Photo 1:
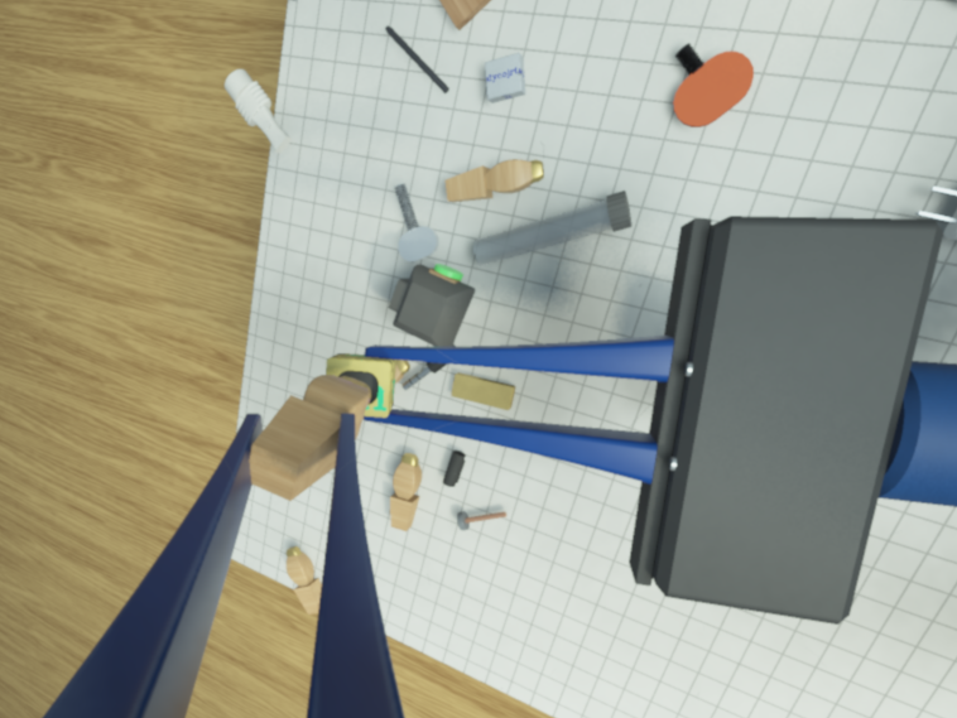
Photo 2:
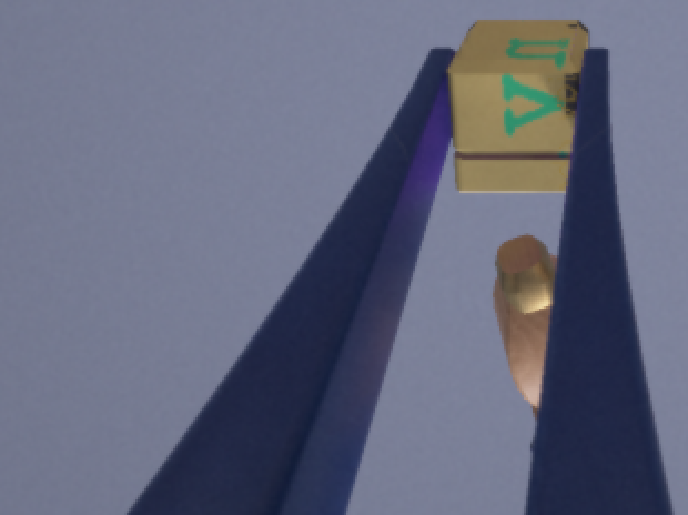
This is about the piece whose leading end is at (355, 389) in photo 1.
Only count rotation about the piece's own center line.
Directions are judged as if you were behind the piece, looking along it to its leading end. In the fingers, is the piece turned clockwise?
Yes
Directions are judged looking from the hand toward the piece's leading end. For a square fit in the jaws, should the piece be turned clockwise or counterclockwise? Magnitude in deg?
Counterclockwise, 16°
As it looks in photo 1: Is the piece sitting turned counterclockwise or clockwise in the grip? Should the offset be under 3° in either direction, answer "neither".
Clockwise
